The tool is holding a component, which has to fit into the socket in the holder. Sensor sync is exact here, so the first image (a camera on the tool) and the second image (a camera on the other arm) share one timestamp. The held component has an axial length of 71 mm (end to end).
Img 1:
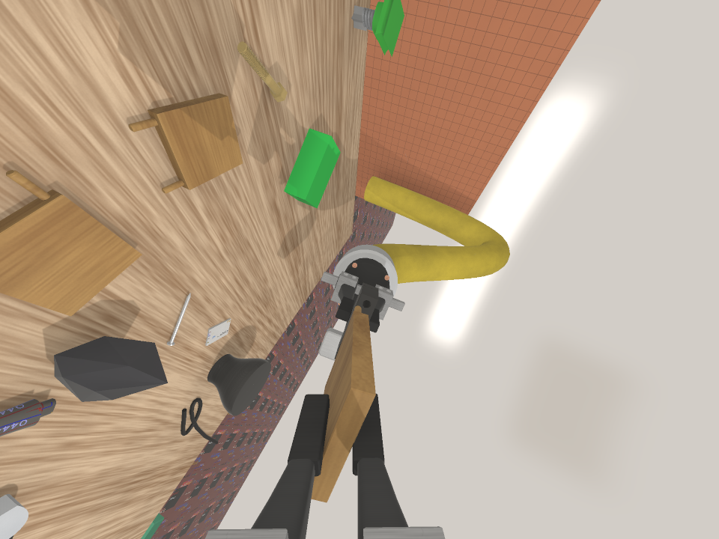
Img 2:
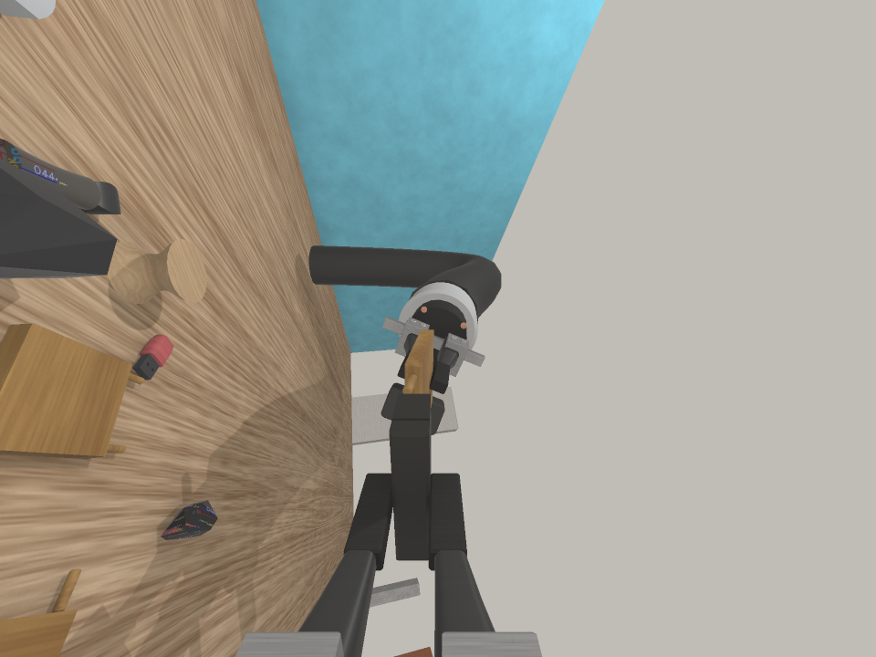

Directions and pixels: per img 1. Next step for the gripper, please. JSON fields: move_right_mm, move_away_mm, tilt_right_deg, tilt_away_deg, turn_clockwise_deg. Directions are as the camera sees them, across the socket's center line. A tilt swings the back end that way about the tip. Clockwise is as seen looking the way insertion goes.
{"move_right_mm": 4.5, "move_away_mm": 1.1, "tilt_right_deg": -5, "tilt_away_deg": -1, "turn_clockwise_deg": 1}

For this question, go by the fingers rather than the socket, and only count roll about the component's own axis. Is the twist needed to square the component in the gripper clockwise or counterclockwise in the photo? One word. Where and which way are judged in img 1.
counterclockwise

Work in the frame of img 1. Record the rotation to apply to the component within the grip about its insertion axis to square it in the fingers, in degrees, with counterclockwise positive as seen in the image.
+20°
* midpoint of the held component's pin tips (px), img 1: [346, 337]
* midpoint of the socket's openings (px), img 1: [355, 330]
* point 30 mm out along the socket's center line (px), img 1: [350, 356]
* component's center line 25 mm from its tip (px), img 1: [344, 363]
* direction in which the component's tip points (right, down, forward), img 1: [0.00, -0.28, 0.96]
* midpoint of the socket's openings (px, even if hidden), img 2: [416, 452]
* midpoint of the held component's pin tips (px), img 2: [407, 433]
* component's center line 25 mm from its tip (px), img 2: [416, 402]
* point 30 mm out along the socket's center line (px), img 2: [420, 410]
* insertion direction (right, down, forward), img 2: [0.00, 0.29, -0.96]
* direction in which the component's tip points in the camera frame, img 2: [-0.09, 0.30, -0.95]
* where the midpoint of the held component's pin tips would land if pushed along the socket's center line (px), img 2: [404, 453]
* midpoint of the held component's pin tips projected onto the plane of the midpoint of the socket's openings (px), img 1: [349, 327]
